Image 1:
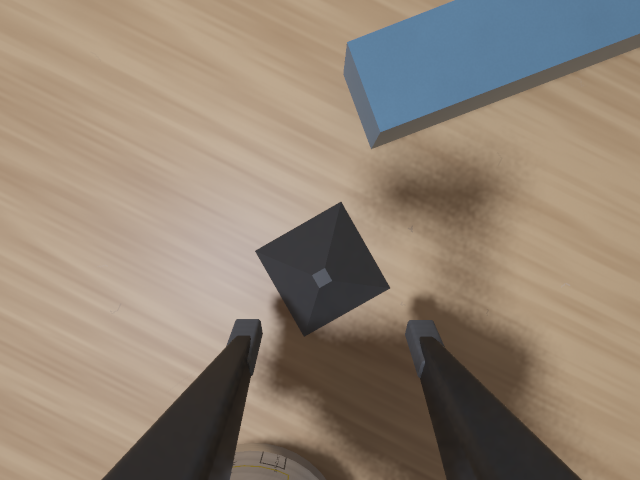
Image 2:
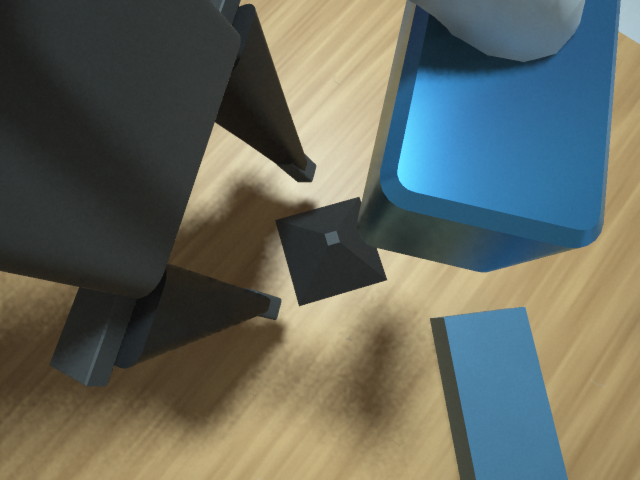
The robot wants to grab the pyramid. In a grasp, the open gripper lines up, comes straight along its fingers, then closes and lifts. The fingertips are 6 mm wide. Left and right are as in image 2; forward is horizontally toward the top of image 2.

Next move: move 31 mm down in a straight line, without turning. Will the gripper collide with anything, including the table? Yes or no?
Yes
